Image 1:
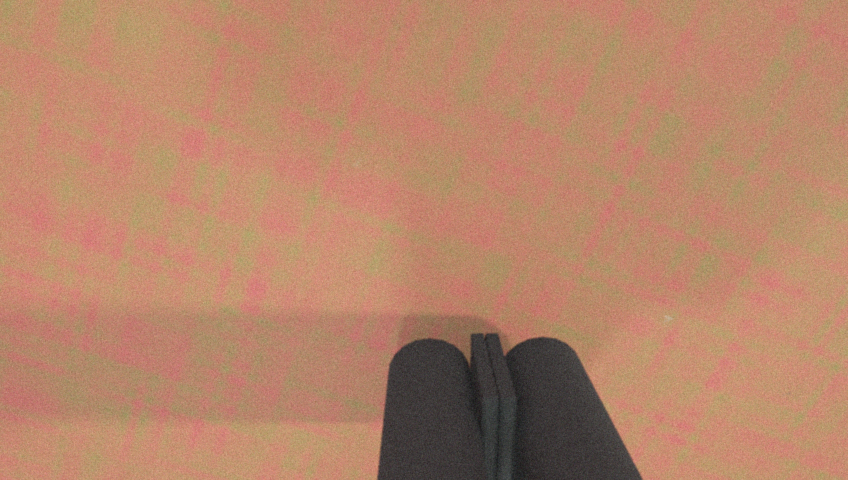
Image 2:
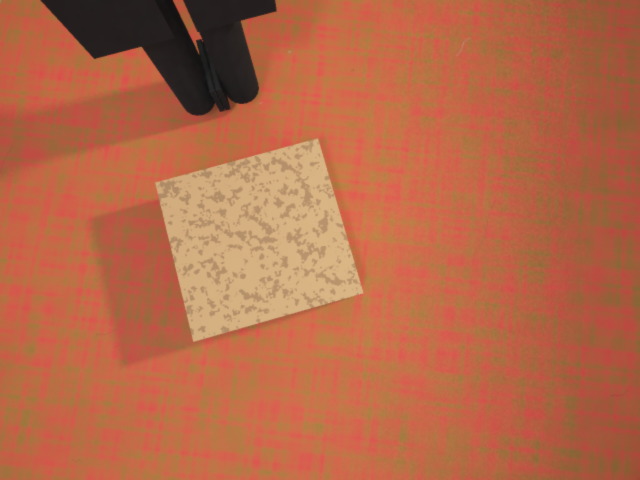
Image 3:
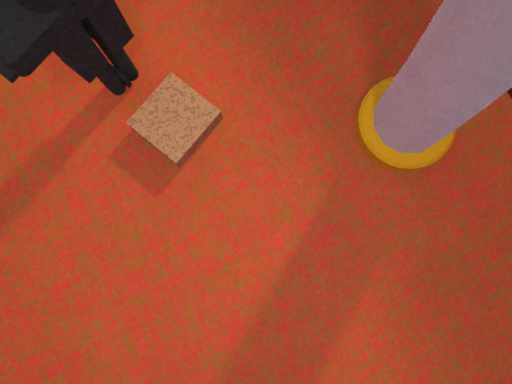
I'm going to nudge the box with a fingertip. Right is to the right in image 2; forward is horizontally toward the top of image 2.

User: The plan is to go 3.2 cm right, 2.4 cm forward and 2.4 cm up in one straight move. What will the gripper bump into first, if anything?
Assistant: Nothing
